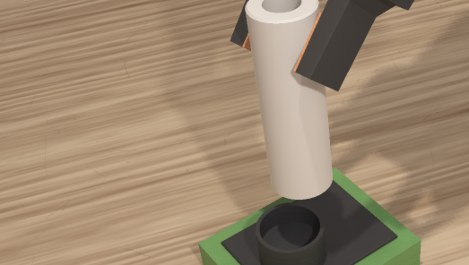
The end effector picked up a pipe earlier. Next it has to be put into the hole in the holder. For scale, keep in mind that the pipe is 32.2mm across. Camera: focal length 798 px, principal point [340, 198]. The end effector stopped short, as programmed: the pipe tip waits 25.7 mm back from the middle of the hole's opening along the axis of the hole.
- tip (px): [301, 179]
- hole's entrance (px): [289, 226]
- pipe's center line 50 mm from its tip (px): [292, 99]
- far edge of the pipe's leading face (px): [299, 159]
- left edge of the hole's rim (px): [259, 229]
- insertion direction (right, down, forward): [0.03, 0.71, 0.71]
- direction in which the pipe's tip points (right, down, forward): [0.06, 0.75, 0.66]
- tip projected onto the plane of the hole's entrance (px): [304, 213]

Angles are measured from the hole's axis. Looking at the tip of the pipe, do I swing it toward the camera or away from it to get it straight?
Away

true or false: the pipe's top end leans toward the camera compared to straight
false

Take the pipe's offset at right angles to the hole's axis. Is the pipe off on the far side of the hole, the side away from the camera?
Yes

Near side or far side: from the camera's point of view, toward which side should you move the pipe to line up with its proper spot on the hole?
Near side

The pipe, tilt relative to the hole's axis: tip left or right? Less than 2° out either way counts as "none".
none
